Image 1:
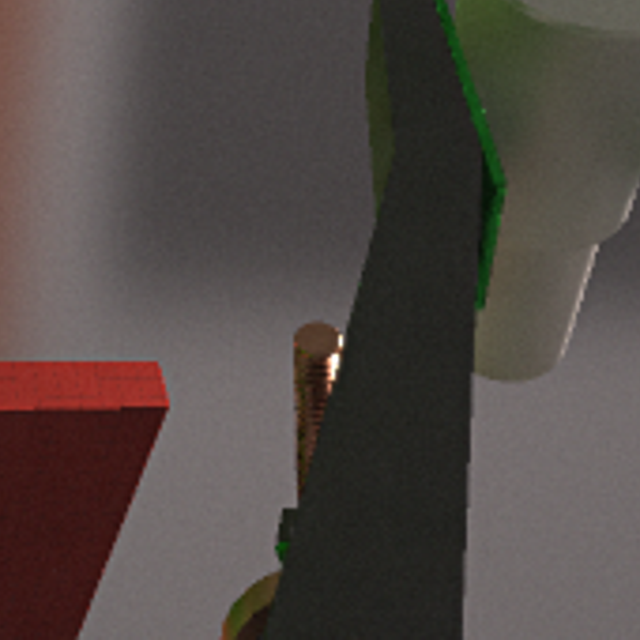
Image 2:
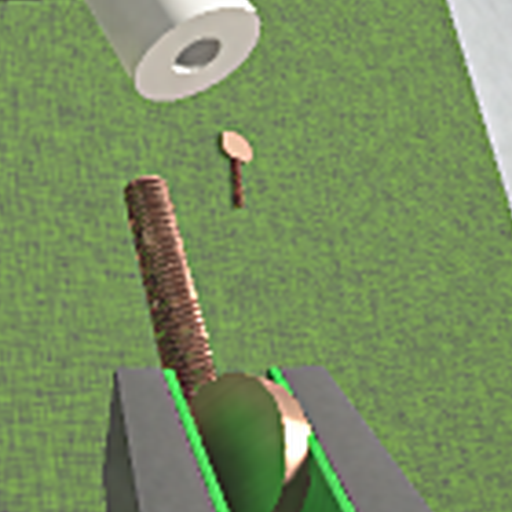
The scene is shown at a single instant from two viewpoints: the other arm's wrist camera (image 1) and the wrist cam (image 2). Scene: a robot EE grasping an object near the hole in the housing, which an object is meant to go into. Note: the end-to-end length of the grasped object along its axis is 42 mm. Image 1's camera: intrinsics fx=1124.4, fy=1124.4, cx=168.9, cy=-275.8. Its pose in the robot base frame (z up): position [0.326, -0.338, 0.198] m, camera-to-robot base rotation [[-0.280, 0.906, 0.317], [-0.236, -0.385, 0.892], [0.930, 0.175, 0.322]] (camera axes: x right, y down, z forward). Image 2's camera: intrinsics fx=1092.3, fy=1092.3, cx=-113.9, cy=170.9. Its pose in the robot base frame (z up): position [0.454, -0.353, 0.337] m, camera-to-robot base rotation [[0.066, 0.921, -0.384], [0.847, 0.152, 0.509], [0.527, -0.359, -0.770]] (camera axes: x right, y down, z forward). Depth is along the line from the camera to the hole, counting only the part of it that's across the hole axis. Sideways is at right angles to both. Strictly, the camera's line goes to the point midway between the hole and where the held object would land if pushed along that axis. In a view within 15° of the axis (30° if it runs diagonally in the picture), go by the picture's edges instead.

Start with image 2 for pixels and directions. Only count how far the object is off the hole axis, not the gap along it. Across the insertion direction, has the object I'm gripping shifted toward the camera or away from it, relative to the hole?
It has shifted away from the camera.
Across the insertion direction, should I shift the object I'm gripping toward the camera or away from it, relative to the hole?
I should shift it toward the camera.
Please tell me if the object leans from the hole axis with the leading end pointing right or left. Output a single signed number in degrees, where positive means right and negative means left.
11
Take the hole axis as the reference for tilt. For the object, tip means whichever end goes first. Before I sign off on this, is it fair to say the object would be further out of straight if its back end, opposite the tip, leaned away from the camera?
No
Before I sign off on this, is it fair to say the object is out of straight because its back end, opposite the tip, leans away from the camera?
No
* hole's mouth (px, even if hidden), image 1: (493, 310)
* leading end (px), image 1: (318, 338)
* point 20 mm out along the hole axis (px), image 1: (463, 427)
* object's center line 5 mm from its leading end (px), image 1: (319, 382)
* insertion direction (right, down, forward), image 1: [0.01, -0.87, -0.49]
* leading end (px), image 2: (145, 189)
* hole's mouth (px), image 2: (197, 55)
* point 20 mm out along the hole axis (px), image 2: (298, 212)
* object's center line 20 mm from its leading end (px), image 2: (181, 340)
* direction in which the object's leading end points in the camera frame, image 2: [-0.02, -0.73, 0.68]
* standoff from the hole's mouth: 4.7 mm
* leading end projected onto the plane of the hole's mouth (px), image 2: (127, 156)
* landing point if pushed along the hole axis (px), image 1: (322, 309)
